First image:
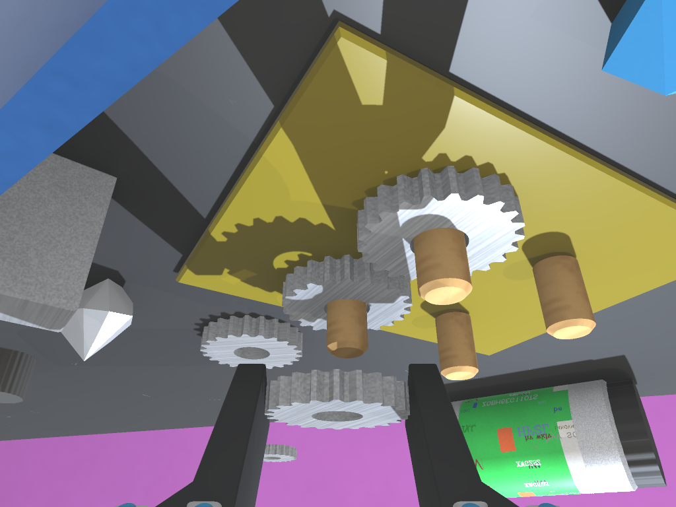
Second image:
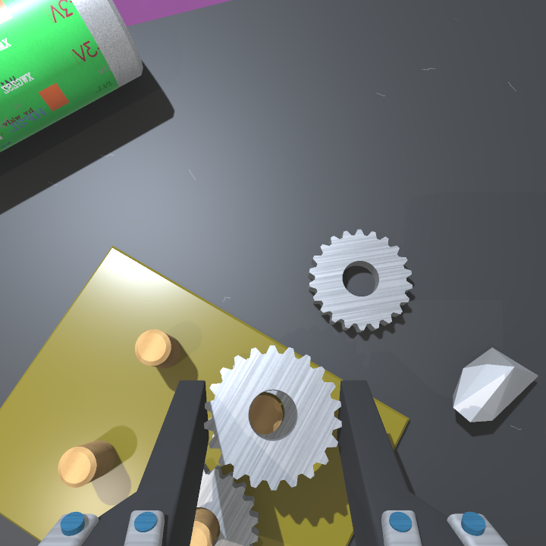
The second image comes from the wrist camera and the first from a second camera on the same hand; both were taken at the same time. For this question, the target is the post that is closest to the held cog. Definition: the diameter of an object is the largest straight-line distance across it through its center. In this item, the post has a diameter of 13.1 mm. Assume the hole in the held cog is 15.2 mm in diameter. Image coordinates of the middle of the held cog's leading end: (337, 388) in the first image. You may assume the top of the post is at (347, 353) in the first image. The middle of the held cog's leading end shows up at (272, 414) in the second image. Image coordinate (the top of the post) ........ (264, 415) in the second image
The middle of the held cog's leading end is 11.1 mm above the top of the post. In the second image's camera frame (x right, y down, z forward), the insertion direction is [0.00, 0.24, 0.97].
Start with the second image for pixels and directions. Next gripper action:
Move the held cog 3.0 mm to the left and 0.8 mm toward the bottom of the picture. Then push it straight on.
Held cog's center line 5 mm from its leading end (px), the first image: (337, 405)
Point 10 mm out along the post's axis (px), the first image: (347, 384)
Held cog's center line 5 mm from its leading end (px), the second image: (272, 414)
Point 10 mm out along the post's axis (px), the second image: (263, 416)
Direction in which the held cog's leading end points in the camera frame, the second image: [-0.01, 0.27, 0.96]
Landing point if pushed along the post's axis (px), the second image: (272, 412)
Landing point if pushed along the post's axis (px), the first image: (337, 353)
